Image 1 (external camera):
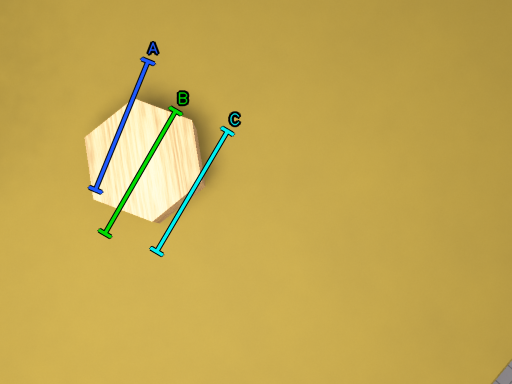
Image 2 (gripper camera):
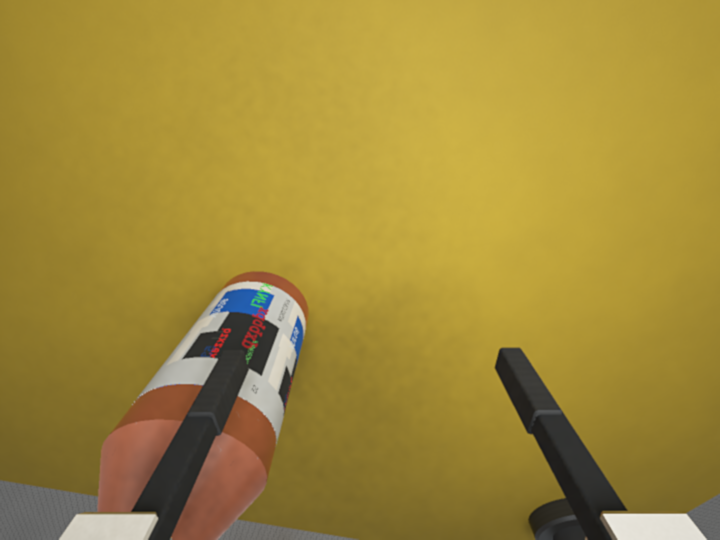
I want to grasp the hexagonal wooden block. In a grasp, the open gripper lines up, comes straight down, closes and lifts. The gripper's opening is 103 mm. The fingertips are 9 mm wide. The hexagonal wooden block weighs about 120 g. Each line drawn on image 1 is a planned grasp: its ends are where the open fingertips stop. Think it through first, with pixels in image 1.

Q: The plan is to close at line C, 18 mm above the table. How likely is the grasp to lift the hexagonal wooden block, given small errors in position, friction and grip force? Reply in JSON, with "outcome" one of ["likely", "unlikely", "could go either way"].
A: Open fingertips: (156, 251) and (227, 131)
Way in: clear.
The fingers overlap it by 20 mm from their tips.
They meet a corner or a slope.
That's too steep for friction to hold.
Answer: {"outcome": "unlikely"}
